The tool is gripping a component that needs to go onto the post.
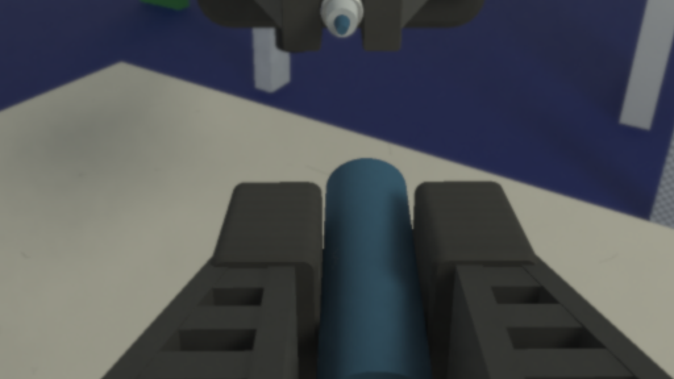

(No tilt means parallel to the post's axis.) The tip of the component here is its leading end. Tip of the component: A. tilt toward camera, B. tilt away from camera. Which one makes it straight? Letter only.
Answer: B
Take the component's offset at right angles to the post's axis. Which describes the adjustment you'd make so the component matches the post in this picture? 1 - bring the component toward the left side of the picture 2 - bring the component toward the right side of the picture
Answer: 1
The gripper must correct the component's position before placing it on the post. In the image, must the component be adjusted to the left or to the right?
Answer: To the left
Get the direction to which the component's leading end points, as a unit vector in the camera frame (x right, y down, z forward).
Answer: [0.01, -0.47, 0.88]
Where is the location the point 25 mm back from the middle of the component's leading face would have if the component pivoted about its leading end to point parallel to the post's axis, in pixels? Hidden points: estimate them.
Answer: (376, 327)
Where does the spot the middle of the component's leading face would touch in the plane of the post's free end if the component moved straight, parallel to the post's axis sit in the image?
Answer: (354, 36)
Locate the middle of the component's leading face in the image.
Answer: (366, 188)
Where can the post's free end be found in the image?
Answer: (342, 30)
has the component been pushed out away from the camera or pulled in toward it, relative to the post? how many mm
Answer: pushed out away from the camera, 1.8 mm
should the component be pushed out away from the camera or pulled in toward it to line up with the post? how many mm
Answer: pulled in toward the camera, 1.8 mm
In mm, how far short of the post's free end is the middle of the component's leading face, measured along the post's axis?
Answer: 67.0 mm
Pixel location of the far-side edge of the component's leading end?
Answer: (367, 218)
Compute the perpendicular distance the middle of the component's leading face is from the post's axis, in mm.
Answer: 3.6 mm
